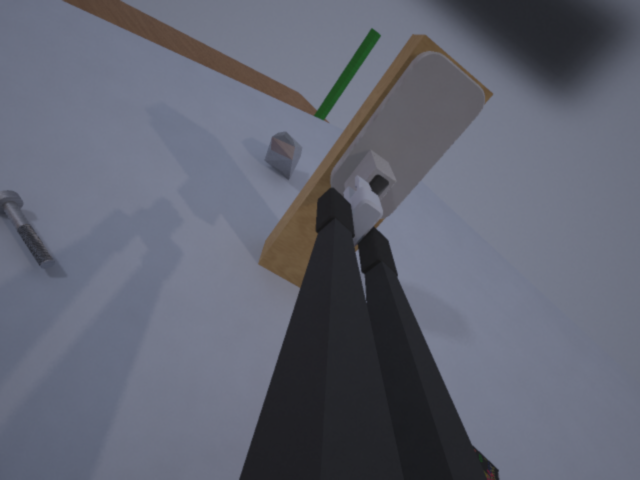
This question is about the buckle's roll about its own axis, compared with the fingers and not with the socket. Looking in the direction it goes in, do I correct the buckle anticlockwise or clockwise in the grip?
clockwise

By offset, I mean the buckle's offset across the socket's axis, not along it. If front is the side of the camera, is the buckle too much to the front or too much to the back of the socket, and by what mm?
Too much to the front, 6 mm.

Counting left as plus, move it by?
-8 mm

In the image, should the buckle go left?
No

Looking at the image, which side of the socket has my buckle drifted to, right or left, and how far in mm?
Left, 8 mm
